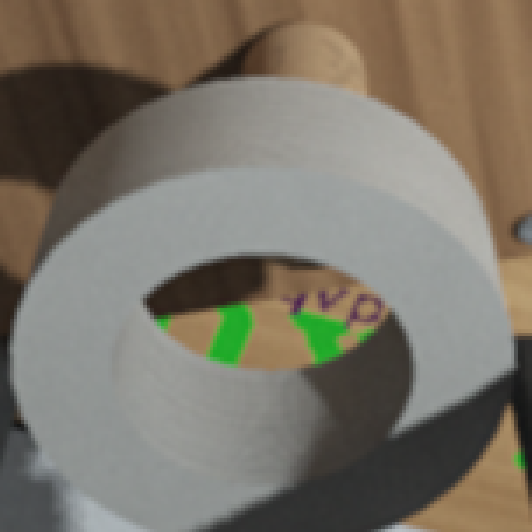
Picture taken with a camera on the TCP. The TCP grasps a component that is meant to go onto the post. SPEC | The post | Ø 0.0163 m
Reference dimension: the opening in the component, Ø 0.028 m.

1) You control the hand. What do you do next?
It's lined up and straight, so slide it straight on.
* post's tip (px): (304, 223)
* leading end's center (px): (267, 266)
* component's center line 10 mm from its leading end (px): (264, 343)
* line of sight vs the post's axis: 41 deg
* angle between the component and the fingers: 0 deg
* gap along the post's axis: 6.4 mm
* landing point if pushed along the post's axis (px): (269, 223)
